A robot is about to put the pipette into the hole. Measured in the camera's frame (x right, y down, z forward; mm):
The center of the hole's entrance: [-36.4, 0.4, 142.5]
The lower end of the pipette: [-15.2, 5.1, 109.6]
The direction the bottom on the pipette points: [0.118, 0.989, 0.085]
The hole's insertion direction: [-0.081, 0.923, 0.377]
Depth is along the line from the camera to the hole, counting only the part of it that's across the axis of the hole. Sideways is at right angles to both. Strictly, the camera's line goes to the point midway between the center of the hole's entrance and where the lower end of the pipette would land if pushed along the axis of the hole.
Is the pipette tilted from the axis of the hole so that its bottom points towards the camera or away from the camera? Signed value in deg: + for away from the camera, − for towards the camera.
-19

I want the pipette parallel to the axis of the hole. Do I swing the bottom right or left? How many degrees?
8° left

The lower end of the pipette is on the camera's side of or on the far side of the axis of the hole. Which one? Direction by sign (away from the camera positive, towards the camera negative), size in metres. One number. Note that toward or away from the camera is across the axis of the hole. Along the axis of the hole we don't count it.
-0.0354

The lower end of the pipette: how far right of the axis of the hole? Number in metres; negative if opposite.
0.0142
